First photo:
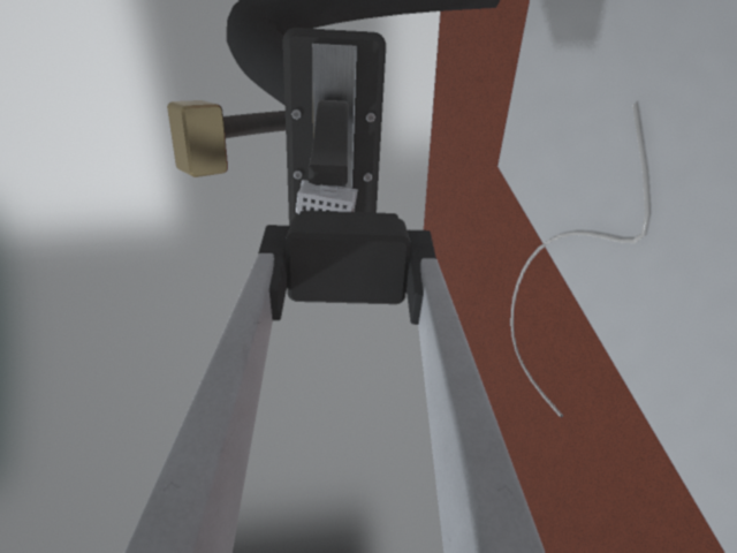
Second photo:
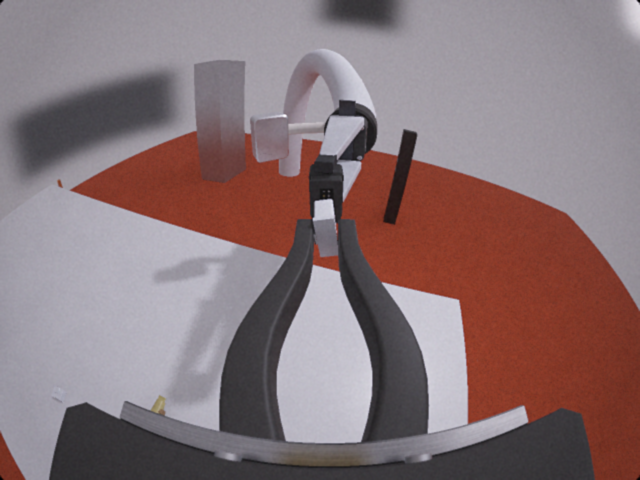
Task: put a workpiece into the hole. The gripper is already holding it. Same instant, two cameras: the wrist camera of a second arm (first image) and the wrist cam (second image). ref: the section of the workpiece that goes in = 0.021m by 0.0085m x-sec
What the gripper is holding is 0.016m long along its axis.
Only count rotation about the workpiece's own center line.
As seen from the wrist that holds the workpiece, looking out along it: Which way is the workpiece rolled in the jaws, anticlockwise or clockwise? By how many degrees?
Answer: anticlockwise, 7 degrees

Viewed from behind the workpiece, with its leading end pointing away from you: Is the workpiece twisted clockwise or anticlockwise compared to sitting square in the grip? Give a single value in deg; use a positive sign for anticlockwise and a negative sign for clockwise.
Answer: 7

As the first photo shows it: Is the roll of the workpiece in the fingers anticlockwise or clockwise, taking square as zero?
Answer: clockwise

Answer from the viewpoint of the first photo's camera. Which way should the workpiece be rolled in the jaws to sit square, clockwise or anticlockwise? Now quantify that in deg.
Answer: anticlockwise, 7 degrees
